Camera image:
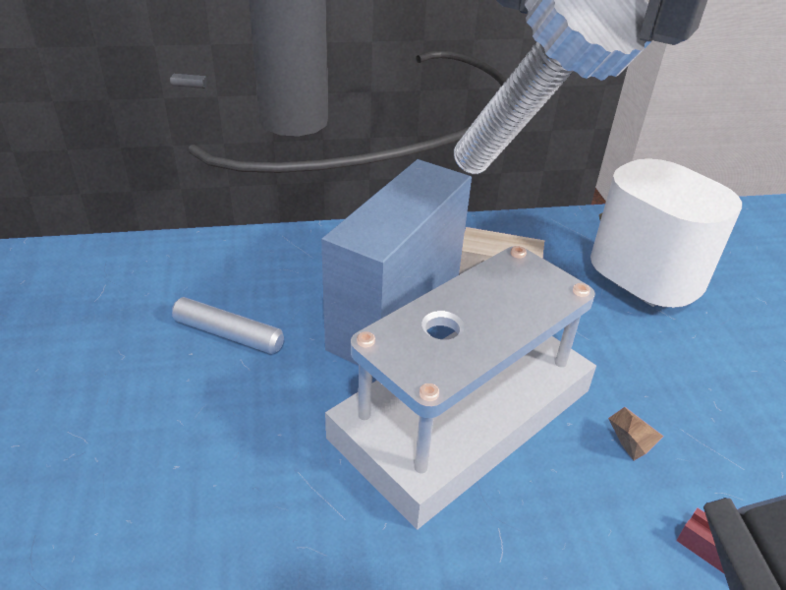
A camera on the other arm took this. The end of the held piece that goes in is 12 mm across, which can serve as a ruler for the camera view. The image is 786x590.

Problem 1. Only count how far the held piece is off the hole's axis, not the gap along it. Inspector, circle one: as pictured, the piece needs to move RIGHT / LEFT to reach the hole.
Left
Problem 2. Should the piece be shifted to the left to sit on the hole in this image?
Yes
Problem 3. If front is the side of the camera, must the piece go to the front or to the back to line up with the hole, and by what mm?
To the front, 3 mm.
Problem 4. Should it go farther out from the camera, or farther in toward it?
Farther in toward the camera, 3 mm.
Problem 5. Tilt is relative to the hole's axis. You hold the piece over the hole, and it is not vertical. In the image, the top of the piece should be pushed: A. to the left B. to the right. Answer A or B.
A
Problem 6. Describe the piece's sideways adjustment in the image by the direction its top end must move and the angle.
Left, 21°
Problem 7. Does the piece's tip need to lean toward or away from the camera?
It needs to lean toward the camera.
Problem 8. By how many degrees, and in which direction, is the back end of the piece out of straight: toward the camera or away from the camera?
26°, toward the camera
